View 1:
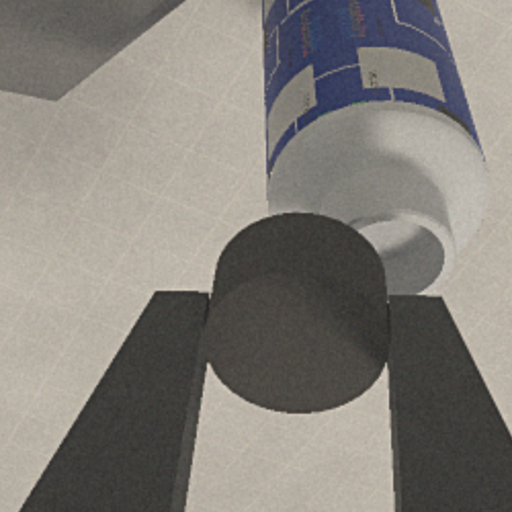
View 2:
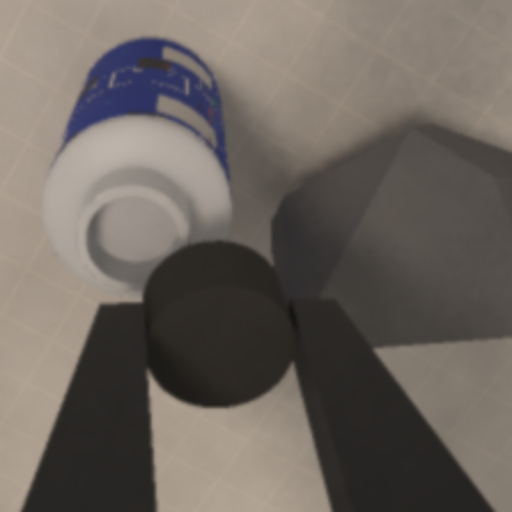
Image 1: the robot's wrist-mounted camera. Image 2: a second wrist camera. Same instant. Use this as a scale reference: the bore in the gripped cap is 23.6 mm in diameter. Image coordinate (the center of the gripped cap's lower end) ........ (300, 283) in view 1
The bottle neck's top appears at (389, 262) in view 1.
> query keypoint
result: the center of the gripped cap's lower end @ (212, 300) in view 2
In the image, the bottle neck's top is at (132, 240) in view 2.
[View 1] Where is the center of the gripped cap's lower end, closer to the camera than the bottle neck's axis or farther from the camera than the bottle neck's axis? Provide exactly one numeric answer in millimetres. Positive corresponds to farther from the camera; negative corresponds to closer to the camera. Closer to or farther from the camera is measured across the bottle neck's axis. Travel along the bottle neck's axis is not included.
-8.8
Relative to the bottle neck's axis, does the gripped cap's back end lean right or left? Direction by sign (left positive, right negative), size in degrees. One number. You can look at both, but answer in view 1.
4
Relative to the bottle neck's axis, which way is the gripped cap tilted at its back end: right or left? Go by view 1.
Left
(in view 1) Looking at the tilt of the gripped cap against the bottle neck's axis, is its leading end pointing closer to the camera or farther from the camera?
Farther
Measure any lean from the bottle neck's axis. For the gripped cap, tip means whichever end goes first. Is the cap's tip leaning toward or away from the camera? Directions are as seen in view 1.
It's leaning away from the camera.
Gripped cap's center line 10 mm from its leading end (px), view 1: (297, 322)
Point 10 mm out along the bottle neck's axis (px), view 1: (396, 303)
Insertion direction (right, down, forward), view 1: [-0.06, -0.48, 0.87]
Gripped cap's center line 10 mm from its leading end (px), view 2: (217, 331)
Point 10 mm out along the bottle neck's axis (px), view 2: (129, 260)
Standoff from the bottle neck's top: 11.8 mm
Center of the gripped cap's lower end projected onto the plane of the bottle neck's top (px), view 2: (210, 274)
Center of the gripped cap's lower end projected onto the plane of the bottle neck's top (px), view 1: (296, 233)
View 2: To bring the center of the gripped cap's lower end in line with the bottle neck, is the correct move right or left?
Left
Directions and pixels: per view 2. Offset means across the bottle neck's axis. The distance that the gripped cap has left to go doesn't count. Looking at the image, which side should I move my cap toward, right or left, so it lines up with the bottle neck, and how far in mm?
Left, 15.8 mm
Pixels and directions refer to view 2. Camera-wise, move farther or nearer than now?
Nearer
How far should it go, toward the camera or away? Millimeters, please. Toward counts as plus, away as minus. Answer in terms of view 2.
+6.7 mm
